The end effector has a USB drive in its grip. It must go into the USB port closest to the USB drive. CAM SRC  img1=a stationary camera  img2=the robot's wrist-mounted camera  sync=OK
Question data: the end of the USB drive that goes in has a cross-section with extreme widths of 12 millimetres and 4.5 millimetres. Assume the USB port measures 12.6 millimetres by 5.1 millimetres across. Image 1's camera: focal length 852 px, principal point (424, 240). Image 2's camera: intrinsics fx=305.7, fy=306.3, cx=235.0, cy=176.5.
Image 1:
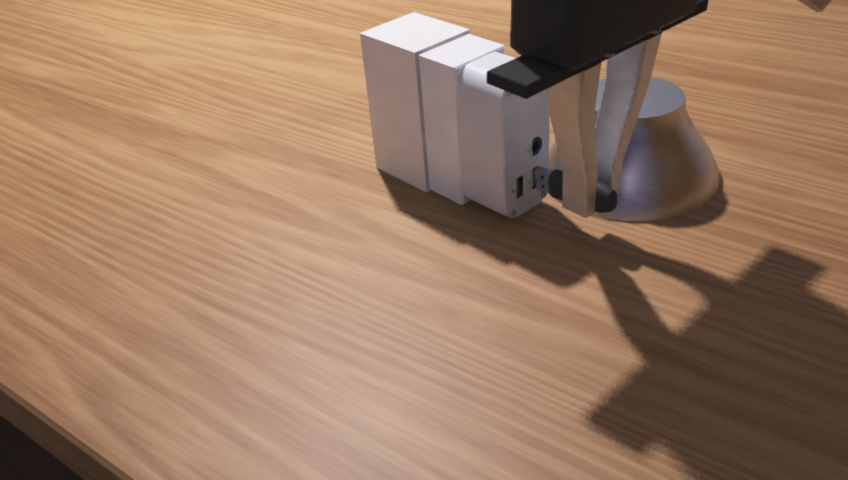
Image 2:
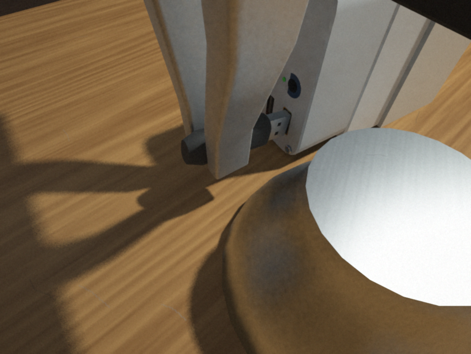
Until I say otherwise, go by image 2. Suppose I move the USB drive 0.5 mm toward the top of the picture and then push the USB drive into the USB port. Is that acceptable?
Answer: Not yet. Tilt the USB drive's rear end 5 deg toward the bottom of the picture and 5 deg further from the camera, pivoting on its tip. Then make that move, and slide it straight in.
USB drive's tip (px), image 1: (537, 177)
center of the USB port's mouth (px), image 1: (535, 177)
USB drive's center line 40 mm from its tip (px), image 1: (597, 196)
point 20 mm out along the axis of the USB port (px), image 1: (564, 190)
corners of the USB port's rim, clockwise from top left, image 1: (532, 169), (538, 165), (538, 186), (532, 190)
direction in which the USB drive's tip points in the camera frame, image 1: [-0.64, -0.28, 0.71]
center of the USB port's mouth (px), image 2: (285, 121)
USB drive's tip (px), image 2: (284, 122)
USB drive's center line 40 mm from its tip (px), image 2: (206, 145)
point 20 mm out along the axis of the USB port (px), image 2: (249, 136)
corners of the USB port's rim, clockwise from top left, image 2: (284, 107), (291, 113), (286, 134), (280, 128)
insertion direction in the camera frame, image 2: [0.85, -0.40, 0.34]
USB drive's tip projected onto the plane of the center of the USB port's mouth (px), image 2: (286, 122)
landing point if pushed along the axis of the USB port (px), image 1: (536, 177)

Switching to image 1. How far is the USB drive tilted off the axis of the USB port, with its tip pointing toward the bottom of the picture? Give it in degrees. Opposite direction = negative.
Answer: 5

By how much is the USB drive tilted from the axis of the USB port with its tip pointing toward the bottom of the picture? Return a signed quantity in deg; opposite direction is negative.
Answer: 5

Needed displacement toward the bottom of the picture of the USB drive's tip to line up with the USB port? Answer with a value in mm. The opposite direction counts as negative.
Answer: 0.5
